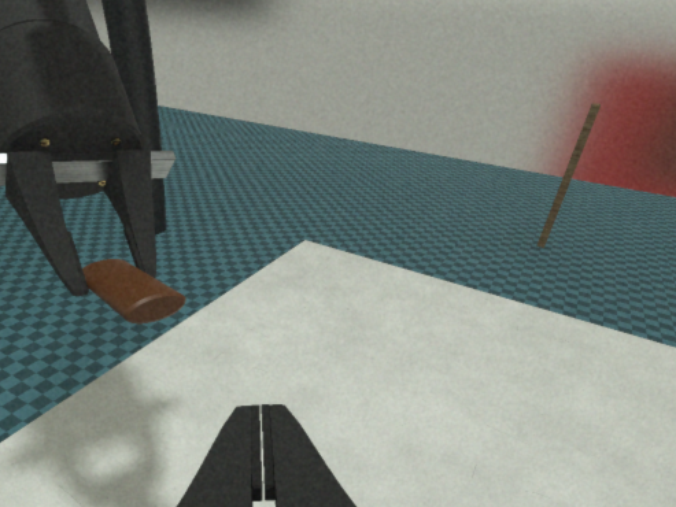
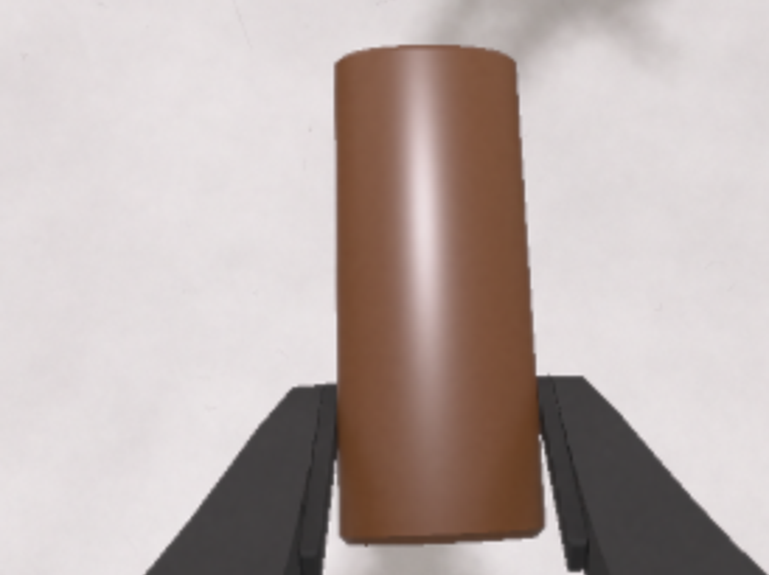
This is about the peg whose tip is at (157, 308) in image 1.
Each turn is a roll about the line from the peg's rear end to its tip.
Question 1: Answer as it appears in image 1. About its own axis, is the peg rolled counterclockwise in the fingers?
yes
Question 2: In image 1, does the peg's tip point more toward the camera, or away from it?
toward
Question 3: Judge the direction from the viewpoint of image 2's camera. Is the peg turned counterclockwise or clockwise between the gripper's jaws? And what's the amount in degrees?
5° clockwise
